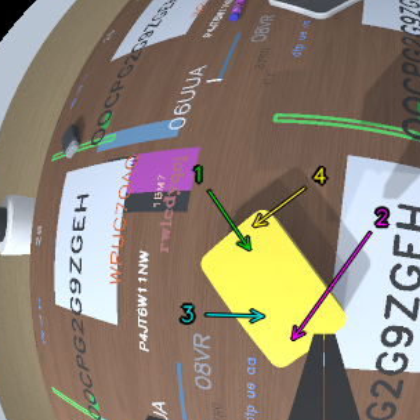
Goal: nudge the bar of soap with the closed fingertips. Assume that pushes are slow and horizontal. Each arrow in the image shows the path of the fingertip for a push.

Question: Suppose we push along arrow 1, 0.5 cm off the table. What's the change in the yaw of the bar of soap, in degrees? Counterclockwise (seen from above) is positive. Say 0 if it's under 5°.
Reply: 0
